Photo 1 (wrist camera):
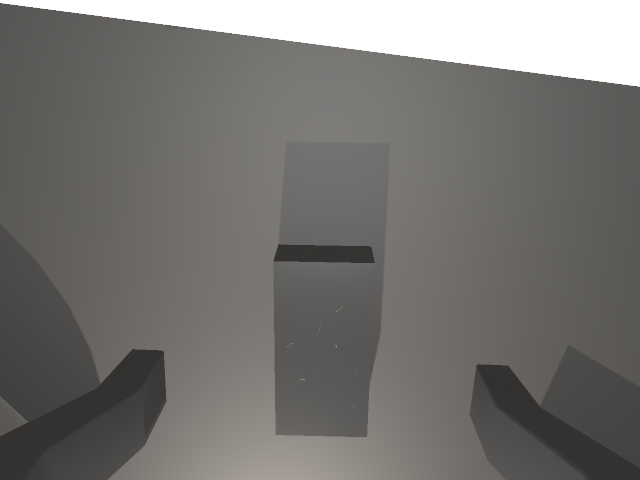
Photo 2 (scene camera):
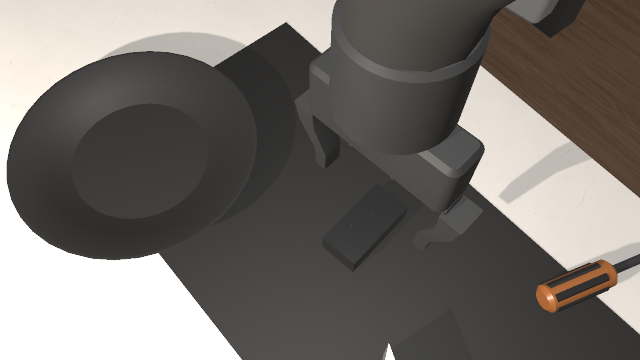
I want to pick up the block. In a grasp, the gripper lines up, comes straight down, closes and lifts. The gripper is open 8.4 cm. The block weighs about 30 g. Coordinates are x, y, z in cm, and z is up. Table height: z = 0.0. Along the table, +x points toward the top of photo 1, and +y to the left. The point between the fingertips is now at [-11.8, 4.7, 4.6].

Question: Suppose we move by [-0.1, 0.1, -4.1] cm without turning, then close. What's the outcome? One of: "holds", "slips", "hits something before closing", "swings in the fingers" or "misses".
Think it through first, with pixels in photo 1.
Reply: Open fingertips: [195, 315] and [439, 326]
Their height above the table: 0.5 cm
Way in: clear.
The fingers overlap it by 1.2 cm from their tips.
Width at the pads: 3.1 cm
Once gripped, the pads press on it head-on.
Weight: about 30 g
Center of mass: [323, 341], 0.6 cm horizontally from the middle of where it's gripped
The pads can hold that.
Answer: holds
